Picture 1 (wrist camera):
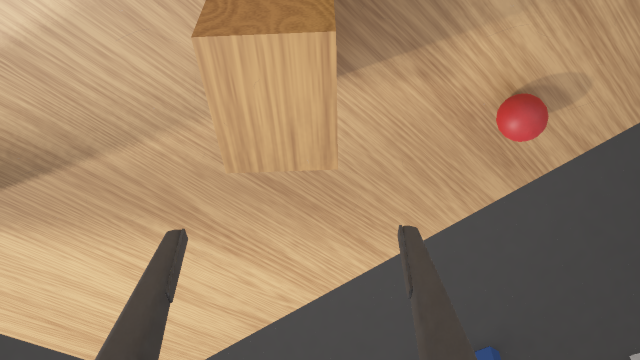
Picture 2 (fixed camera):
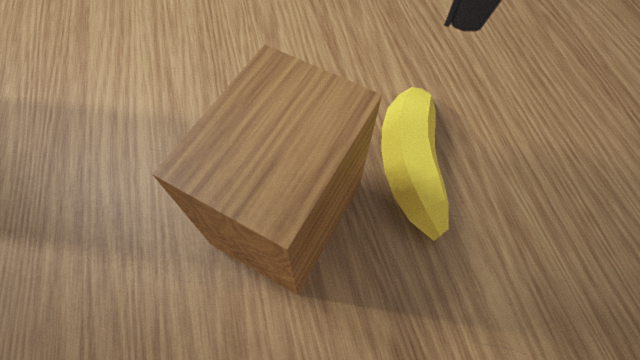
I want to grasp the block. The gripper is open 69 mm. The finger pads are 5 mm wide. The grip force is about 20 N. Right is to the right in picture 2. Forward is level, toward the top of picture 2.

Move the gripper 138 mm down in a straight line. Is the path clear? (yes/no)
no
